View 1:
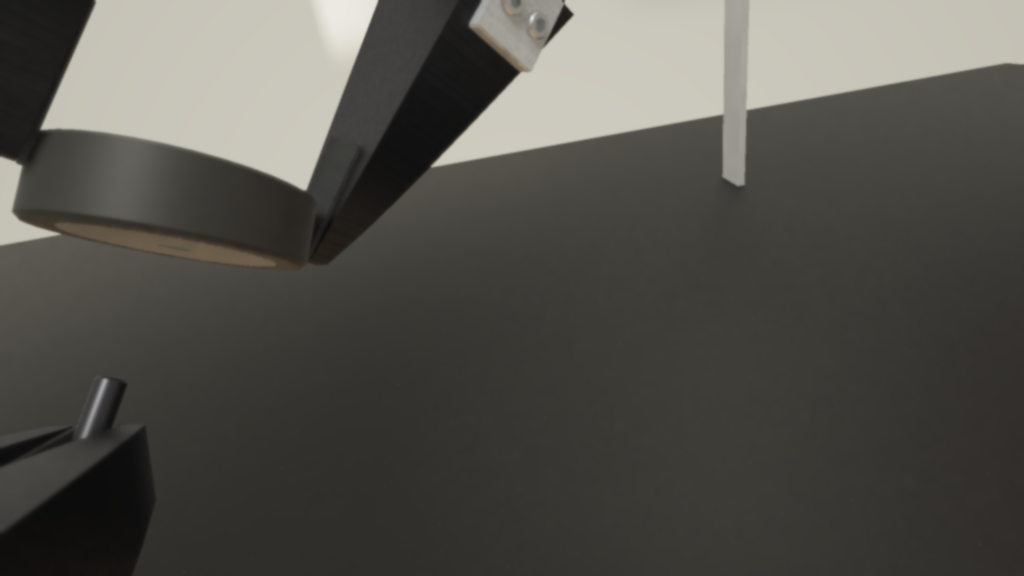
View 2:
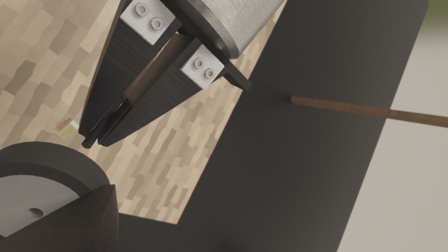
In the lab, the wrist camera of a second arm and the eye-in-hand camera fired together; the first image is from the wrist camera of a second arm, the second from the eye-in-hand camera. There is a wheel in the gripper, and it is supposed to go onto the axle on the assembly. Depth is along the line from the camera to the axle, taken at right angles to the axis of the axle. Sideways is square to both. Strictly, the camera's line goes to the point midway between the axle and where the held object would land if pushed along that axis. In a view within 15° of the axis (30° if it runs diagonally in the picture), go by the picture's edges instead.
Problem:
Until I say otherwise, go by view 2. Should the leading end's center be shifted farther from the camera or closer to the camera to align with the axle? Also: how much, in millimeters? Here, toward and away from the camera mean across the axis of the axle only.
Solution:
Closer, 2.2 mm

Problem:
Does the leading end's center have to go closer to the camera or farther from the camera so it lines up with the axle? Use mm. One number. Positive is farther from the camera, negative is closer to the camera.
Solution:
-2.2
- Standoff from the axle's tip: 24.8 mm
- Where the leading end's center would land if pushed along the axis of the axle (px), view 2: (82, 147)
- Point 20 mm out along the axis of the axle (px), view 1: (154, 266)
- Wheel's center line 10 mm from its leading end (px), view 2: (39, 206)
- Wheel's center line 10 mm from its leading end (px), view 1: (185, 195)
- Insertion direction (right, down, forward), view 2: [0.03, -0.60, 0.80]
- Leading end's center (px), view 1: (174, 248)
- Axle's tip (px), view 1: (112, 378)

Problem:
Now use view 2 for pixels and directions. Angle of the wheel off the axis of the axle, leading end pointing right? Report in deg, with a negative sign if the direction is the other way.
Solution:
-2.3
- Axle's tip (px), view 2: (86, 145)

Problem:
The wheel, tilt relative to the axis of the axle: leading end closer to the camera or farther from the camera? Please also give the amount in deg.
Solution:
Farther, 12.1 degrees

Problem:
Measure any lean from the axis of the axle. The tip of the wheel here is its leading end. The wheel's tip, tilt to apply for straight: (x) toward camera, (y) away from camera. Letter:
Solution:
x
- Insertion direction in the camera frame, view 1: [-0.14, 0.94, -0.32]
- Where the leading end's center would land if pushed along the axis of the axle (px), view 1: (126, 381)
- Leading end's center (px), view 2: (52, 187)
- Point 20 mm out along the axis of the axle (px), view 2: (63, 177)

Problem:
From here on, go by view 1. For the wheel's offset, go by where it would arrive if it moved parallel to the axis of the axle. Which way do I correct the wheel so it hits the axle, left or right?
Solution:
left

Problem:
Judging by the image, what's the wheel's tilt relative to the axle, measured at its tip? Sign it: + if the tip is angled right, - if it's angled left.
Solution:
7.6°
